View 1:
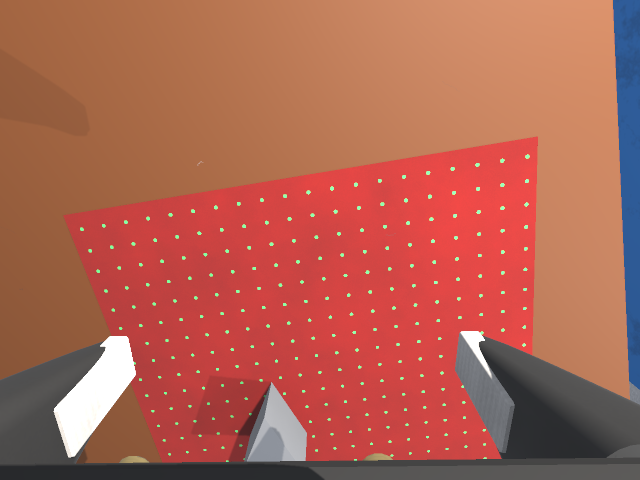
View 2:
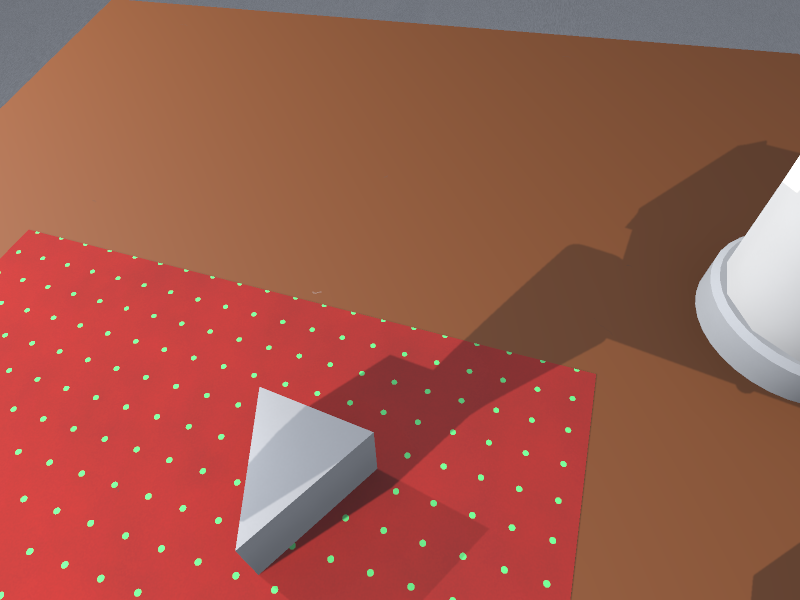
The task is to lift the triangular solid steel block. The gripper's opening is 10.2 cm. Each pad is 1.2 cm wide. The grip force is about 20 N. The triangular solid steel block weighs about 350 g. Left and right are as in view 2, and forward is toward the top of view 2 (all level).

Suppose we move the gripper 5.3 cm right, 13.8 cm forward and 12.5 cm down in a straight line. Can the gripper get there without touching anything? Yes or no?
No
